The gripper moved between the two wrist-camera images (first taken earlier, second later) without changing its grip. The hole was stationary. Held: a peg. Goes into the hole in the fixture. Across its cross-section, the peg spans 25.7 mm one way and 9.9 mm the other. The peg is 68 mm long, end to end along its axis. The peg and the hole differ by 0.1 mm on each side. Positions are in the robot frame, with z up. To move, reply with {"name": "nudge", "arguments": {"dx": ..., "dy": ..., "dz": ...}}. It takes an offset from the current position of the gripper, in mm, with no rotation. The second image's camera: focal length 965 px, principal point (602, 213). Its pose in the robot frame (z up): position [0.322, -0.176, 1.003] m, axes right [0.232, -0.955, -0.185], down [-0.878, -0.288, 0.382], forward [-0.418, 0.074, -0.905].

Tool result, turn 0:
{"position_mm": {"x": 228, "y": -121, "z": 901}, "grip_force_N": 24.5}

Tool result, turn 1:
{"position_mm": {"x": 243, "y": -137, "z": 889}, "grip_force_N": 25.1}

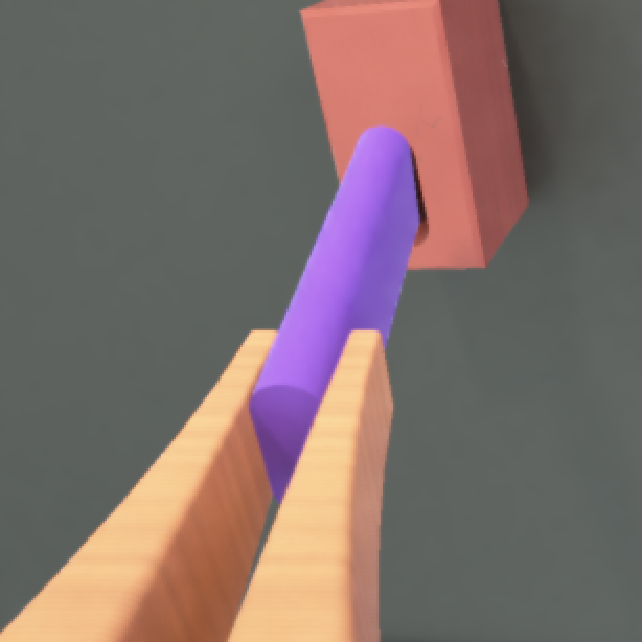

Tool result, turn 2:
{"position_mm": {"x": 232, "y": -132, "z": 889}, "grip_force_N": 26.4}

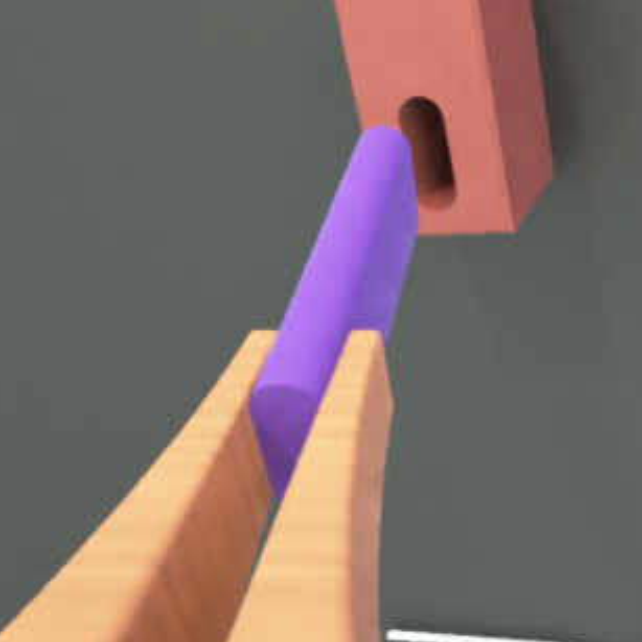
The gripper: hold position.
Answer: {"name": "nudge", "arguments": {"dx": 0, "dy": 0, "dz": 0}}

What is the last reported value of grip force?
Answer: 26.4 N
